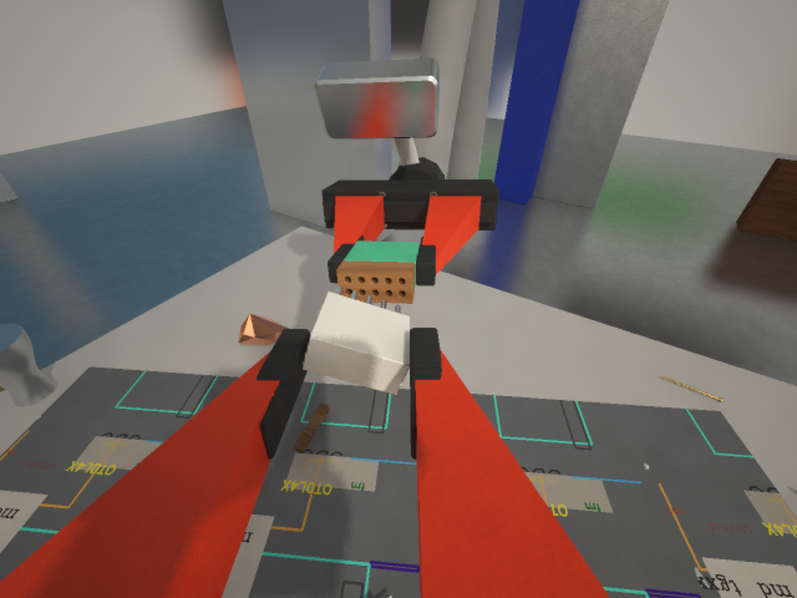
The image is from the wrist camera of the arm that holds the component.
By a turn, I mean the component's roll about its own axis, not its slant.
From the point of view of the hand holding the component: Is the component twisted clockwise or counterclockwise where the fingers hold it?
clockwise
